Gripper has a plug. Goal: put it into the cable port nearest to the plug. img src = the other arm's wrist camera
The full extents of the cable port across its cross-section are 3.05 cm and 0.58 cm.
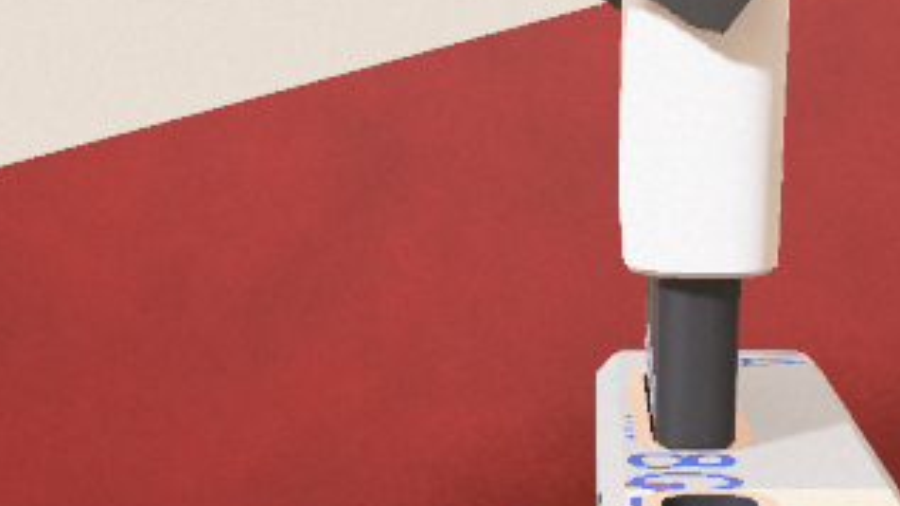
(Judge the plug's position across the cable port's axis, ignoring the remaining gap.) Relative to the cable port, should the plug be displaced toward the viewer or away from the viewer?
Away from the viewer
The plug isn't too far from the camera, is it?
No, it isn't.
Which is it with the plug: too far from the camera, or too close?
Too close to the camera, 2.6 mm.
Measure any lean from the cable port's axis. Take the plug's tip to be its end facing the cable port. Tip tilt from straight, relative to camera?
3.6° away from the camera.
